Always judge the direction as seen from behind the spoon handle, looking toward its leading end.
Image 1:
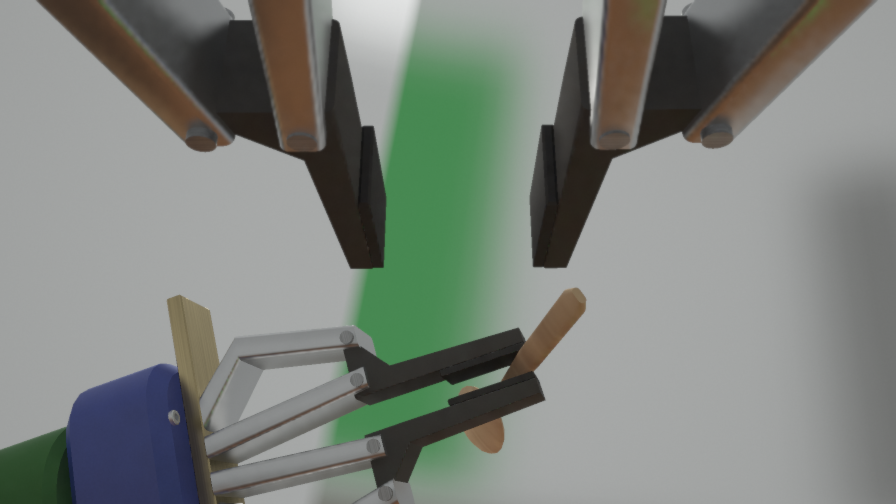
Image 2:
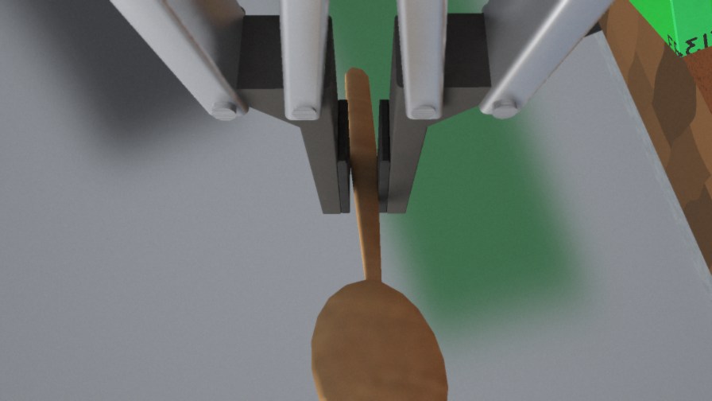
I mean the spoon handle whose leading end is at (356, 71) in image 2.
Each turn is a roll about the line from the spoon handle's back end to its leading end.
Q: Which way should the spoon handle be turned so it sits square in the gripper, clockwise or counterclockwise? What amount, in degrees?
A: Counterclockwise, 16 degrees
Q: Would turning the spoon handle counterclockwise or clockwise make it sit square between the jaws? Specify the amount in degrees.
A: Counterclockwise, 16 degrees
